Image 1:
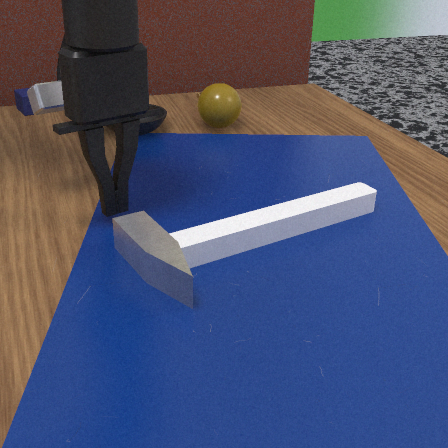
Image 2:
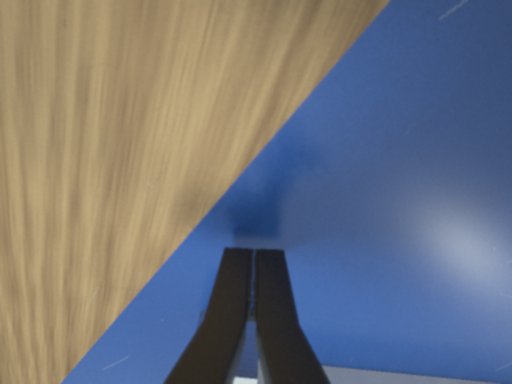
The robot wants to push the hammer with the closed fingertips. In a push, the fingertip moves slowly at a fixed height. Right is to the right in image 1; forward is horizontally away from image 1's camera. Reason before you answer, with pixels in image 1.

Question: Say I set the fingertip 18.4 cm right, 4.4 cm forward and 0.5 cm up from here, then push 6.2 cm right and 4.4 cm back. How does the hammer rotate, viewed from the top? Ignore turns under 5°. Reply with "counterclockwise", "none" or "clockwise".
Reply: Center of mass: (168, 248)
Path: (312, 190) to (387, 211)
Looking along the push, its line passes 16.9 cm left of the center of mass.
Pushing on the left turns it clockwise.
Answer: clockwise
